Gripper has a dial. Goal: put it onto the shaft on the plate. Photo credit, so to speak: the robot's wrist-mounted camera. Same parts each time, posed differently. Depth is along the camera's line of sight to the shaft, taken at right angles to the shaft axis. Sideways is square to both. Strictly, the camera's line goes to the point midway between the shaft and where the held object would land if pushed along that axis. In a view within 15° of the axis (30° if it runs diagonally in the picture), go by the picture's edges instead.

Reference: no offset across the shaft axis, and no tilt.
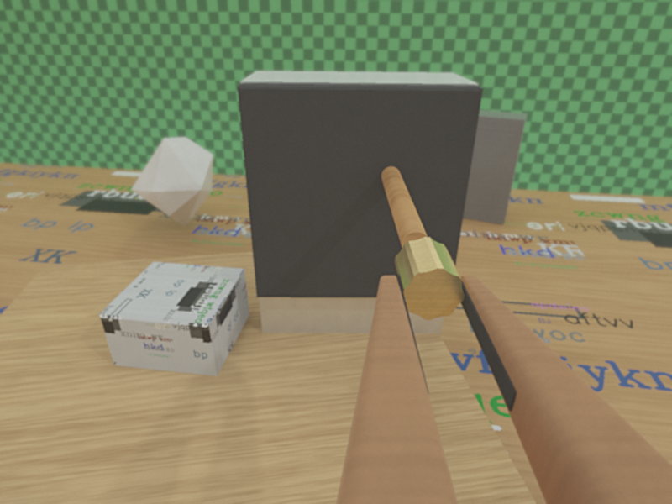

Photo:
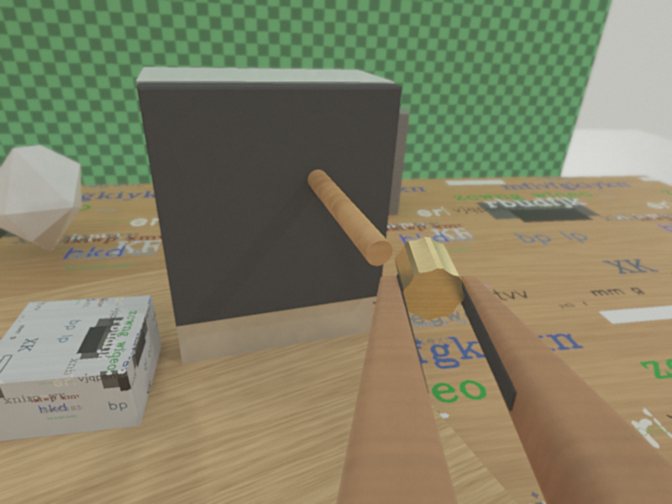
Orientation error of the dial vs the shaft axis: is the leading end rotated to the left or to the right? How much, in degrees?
right, 13°
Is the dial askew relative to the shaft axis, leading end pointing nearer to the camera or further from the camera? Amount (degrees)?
further, 12°
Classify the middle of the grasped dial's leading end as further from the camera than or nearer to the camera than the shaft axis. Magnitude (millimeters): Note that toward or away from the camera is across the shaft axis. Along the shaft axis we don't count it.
further, 6.7 mm
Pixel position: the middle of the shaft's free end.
(379, 253)

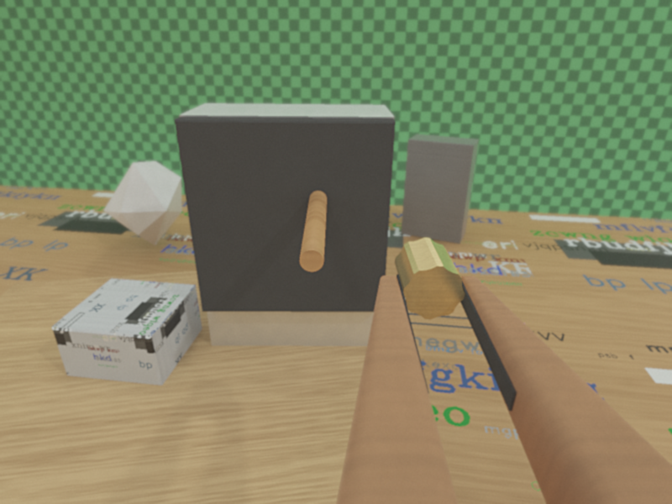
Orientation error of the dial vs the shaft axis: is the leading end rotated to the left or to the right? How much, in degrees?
0°
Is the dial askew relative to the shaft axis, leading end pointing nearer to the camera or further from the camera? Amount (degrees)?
0°
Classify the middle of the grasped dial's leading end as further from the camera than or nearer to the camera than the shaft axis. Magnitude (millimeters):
nearer, 7.0 mm
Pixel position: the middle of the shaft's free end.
(311, 261)
